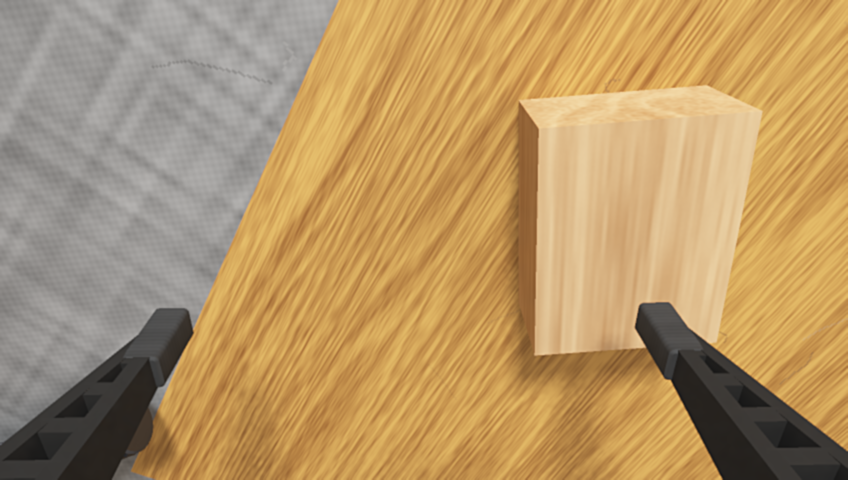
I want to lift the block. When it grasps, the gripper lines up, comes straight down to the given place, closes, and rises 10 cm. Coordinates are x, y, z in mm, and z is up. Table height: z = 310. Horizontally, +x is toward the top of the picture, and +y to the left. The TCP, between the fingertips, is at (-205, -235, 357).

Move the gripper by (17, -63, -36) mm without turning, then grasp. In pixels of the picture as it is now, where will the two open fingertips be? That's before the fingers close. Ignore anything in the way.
(468, 187) and (835, 184)

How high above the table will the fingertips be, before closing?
12 mm

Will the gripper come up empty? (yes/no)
no
